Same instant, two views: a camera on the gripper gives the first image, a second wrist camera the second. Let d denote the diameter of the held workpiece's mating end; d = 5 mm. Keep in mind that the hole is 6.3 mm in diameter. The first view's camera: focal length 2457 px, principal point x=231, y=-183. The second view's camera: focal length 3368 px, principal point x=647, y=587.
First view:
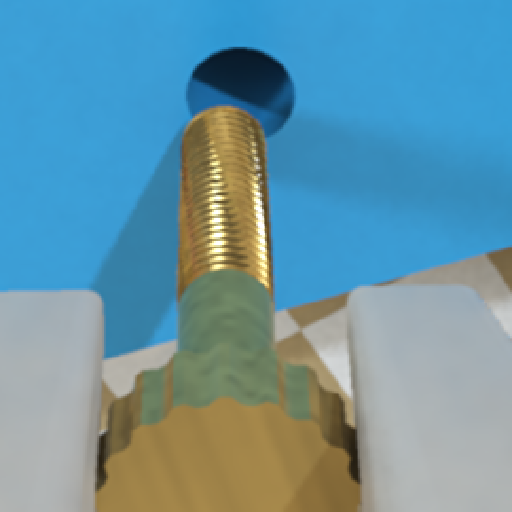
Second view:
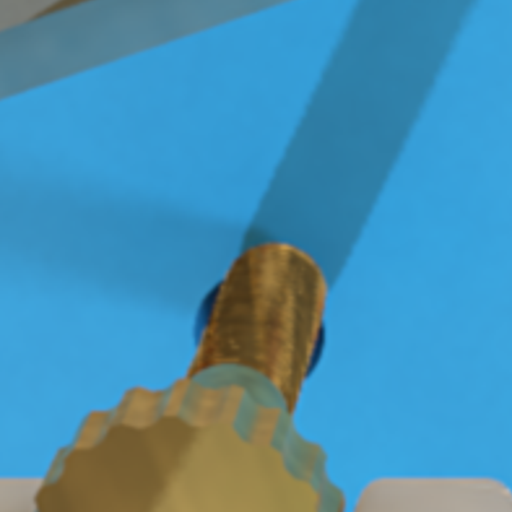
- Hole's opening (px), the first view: x=240, y=96
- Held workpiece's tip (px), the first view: x=223, y=142
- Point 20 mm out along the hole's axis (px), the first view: x=233, y=292
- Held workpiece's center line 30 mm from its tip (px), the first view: x=228, y=445
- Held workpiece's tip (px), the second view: x=276, y=290
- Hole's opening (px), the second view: x=259, y=333
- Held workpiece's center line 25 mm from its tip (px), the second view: x=213, y=471
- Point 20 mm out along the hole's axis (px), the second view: x=222, y=454
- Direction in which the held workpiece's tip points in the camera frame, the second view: [0.00, -0.38, 0.93]
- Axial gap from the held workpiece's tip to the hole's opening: 1.1 mm
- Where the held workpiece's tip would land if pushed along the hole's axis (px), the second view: x=277, y=285
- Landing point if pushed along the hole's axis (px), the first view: x=224, y=132
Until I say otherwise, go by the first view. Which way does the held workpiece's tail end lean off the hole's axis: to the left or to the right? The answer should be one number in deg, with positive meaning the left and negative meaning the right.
-2
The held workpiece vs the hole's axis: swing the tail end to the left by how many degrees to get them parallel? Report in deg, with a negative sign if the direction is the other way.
2
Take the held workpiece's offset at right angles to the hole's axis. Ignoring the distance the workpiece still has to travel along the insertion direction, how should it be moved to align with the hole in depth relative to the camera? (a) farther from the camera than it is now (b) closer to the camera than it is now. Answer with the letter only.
b
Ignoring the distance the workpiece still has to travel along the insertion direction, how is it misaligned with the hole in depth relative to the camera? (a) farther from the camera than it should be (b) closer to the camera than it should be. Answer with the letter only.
a
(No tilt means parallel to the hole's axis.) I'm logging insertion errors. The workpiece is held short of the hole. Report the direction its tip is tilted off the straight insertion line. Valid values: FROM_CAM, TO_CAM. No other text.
FROM_CAM
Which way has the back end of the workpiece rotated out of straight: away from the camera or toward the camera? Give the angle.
Toward the camera, 3°
